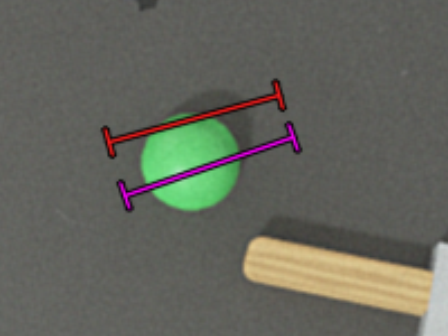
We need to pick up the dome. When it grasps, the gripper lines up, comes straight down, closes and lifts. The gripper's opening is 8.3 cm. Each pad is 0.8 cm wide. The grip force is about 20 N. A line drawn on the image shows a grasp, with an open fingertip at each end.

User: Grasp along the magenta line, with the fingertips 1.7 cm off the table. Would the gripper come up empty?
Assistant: Yes.
